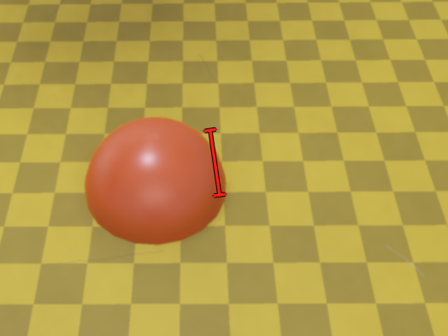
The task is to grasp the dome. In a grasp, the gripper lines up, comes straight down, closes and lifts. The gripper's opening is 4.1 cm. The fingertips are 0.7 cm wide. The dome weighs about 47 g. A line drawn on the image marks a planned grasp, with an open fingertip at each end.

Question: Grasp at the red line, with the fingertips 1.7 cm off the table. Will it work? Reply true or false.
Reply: false
